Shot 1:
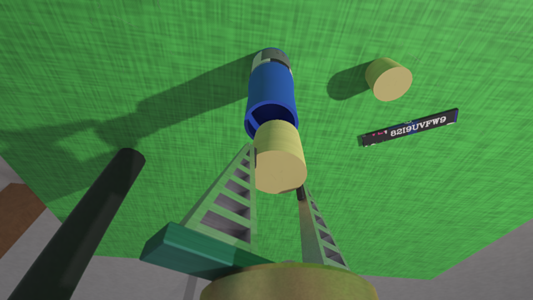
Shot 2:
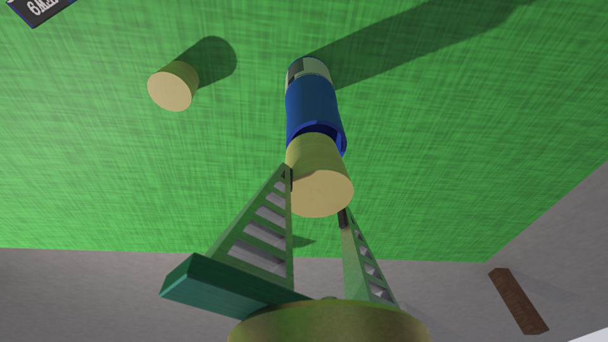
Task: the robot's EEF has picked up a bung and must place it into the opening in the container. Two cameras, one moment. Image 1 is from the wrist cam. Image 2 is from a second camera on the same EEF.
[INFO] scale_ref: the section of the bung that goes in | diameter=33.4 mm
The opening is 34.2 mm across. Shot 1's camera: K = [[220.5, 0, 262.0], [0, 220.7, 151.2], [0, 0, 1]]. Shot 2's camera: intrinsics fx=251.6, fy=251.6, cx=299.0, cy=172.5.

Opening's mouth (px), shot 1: (271, 124)
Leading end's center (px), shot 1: (276, 138)
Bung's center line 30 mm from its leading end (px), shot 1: (276, 169)
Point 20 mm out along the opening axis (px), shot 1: (271, 142)
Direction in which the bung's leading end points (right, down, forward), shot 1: [0.07, -0.64, 0.76]
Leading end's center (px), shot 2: (311, 153)
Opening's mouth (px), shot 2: (316, 147)
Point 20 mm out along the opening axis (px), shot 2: (319, 167)
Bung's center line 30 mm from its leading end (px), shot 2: (317, 190)
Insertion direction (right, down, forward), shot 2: [-0.03, -0.67, 0.74]
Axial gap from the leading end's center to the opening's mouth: 11.5 mm
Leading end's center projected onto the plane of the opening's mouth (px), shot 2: (310, 142)
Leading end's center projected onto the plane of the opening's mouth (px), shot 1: (276, 129)

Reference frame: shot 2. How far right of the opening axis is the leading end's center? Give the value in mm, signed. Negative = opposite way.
-3.5

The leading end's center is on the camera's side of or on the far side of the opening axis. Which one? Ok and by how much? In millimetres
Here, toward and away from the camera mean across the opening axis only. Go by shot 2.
Camera's side, 4.2 mm

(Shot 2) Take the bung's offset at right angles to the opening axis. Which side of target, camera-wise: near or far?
Near.

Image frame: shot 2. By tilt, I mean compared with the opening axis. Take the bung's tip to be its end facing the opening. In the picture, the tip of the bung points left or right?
left

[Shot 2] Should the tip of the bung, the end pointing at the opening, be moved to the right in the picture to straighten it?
Yes

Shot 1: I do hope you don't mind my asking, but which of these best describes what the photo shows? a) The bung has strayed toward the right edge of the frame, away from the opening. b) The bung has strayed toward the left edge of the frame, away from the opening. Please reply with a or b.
a

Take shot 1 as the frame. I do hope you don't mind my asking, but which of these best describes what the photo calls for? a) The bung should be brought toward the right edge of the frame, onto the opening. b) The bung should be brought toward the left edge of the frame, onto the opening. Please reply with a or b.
b
